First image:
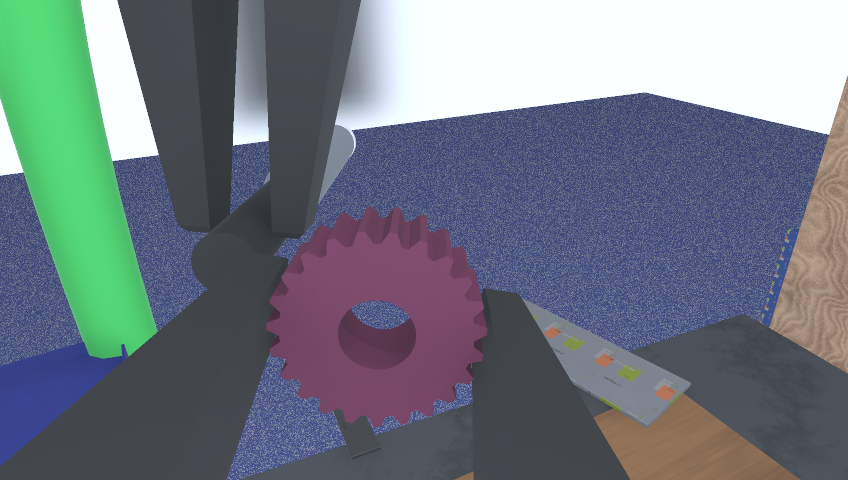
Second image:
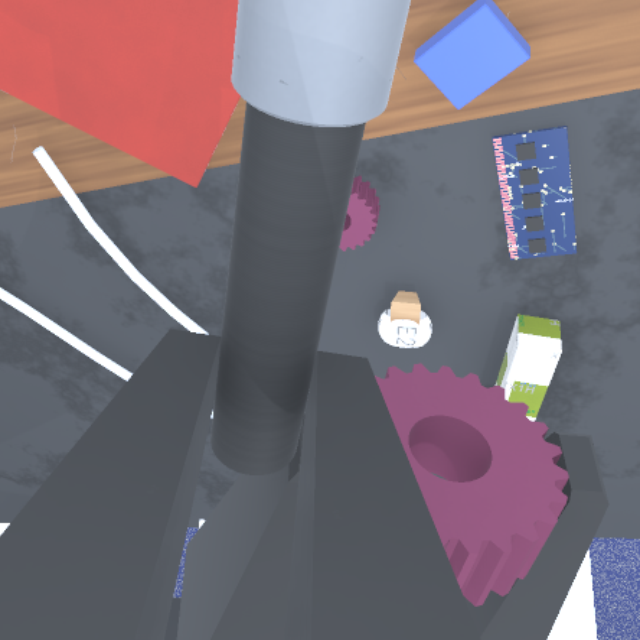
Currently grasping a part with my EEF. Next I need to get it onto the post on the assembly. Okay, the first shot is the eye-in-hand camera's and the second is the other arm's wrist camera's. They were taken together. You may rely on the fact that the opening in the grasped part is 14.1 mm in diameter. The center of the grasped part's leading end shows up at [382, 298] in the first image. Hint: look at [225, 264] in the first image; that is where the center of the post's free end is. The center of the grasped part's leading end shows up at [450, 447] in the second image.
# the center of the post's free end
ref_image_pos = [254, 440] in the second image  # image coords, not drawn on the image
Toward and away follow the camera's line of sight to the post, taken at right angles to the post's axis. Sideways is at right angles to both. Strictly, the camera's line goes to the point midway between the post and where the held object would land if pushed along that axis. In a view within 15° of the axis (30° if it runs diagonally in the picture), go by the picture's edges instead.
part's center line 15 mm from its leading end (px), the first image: [377, 335]
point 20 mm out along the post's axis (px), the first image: [183, 310]
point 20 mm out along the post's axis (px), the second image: [241, 516]
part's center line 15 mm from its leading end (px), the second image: [428, 503]
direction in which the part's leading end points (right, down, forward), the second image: [0.16, -0.78, -0.61]
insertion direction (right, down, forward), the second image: [0.16, -0.78, -0.61]
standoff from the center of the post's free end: 0.5 mm
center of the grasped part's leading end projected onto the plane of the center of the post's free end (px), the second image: [451, 445]
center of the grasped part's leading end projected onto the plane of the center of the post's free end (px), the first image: [383, 297]
